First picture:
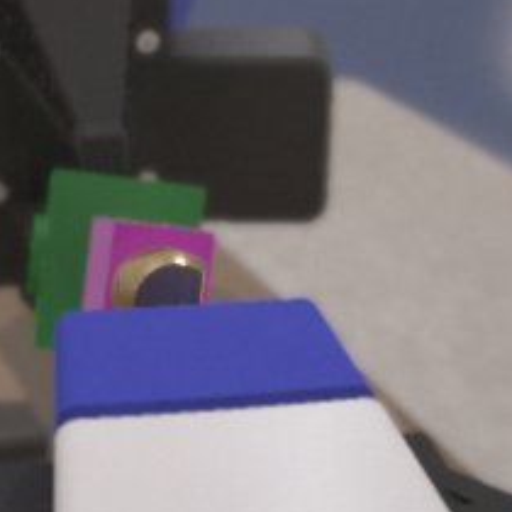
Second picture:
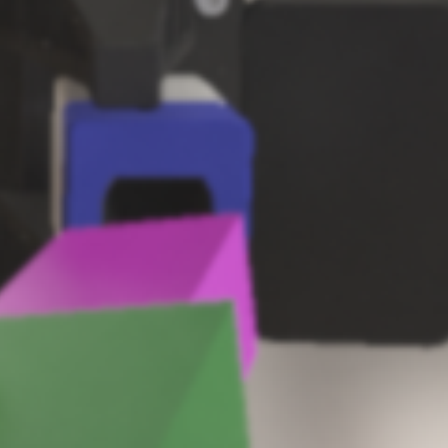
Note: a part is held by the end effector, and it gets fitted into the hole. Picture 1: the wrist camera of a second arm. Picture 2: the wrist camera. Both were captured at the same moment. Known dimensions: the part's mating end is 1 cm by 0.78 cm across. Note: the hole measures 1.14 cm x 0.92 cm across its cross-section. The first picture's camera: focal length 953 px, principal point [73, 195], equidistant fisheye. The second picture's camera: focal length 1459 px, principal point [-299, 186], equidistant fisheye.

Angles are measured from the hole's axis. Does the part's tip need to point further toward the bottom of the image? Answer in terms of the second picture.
Yes
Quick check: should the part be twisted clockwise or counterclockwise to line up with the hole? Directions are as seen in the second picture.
clockwise
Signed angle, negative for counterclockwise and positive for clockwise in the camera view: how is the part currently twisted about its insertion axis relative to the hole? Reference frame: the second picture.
-10°
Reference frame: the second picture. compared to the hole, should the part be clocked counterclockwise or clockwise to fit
clockwise
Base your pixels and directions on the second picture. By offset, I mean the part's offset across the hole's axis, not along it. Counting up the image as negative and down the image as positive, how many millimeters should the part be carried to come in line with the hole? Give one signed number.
+1.4 mm
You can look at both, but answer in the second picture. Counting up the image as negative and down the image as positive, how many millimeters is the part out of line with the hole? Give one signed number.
-1.4 mm
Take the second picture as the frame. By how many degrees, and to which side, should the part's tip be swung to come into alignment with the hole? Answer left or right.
17 degrees, left
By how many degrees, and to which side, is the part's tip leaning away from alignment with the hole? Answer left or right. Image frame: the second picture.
17 degrees, right
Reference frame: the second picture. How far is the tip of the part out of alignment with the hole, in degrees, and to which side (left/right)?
17 degrees, right
